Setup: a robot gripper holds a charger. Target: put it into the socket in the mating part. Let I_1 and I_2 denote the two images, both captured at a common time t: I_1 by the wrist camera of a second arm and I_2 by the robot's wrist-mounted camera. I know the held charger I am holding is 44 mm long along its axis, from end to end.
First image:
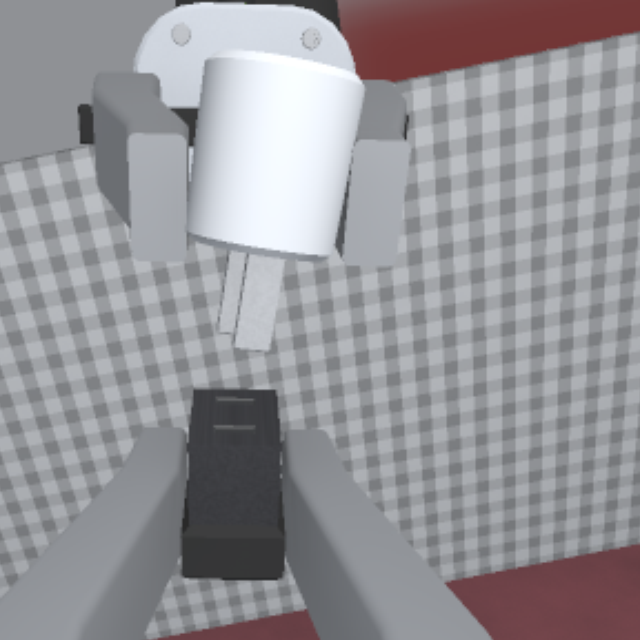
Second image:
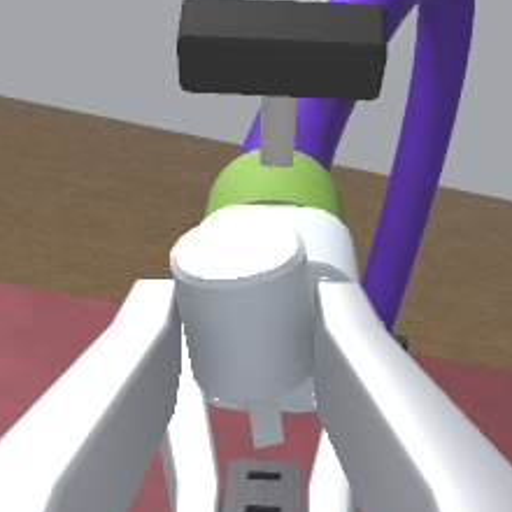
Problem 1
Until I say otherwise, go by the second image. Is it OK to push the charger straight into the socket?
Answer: No. Swing the charger's rear end 8.1° right and 8.9° to the far side, pivoting on its tip. Twist it 13.3° clockwise, as seen from its rear end. Shift the charger 1.0 mm right and 2.7 mm to the near side. Then slide it straight in.
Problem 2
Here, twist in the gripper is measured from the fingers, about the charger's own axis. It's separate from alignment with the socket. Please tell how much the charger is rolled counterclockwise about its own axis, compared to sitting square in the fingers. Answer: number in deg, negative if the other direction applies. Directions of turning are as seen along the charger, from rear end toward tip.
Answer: +11.8
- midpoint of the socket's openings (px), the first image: (234, 414)
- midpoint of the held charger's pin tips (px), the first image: (241, 342)
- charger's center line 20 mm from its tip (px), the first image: (260, 226)
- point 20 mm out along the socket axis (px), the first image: (236, 313)
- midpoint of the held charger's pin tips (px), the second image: (262, 425)
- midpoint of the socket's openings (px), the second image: (263, 492)
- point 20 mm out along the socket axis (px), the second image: (267, 415)
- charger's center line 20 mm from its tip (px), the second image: (251, 351)
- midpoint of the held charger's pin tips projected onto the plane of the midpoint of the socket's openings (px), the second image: (259, 485)
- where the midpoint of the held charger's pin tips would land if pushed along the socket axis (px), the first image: (239, 421)
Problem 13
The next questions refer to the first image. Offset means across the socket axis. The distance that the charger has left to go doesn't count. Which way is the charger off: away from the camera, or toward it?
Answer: toward
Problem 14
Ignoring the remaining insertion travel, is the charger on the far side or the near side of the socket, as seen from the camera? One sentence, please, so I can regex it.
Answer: It is on the near side.
